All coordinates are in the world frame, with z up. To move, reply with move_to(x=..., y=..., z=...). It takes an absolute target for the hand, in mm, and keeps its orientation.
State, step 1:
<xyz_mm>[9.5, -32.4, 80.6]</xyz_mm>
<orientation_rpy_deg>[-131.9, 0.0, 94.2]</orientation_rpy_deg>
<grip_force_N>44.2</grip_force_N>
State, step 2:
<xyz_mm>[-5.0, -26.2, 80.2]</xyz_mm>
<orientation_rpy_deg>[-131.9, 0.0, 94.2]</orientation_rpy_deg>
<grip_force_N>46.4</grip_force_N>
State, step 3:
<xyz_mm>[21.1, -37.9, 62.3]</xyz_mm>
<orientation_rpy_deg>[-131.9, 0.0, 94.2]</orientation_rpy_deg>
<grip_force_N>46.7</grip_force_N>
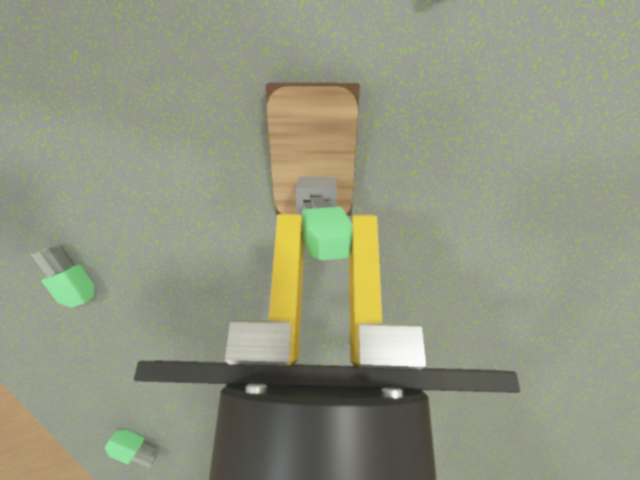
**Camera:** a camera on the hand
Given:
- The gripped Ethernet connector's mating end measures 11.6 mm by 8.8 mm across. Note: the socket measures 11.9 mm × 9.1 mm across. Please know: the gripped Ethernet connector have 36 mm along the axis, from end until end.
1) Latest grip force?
46.7 N
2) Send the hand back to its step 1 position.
move_to(x=9.5, y=-32.4, z=80.6)
